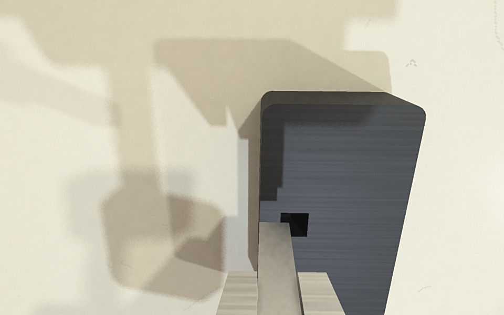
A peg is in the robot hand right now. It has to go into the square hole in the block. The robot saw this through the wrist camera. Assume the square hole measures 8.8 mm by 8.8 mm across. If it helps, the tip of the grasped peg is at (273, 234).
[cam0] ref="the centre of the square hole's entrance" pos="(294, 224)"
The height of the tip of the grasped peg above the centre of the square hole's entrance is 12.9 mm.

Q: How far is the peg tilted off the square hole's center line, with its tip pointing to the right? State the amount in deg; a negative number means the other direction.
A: 1
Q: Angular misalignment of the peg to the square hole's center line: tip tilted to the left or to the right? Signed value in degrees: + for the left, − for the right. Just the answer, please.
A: -1
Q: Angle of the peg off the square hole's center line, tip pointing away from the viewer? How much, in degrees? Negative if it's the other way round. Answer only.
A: 0
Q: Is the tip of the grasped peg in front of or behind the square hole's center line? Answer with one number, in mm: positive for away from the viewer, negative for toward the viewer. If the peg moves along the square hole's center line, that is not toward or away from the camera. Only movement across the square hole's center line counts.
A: -6.3
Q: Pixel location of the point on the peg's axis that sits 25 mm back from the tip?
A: (277, 309)
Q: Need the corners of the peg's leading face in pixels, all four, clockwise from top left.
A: (259, 221), (289, 222), (287, 247), (258, 246)
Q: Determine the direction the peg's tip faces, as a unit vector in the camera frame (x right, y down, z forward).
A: [0.03, -0.36, 0.93]
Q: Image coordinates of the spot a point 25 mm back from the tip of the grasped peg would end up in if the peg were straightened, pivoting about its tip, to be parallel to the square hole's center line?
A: (280, 309)
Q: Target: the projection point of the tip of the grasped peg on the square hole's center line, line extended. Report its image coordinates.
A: (299, 250)
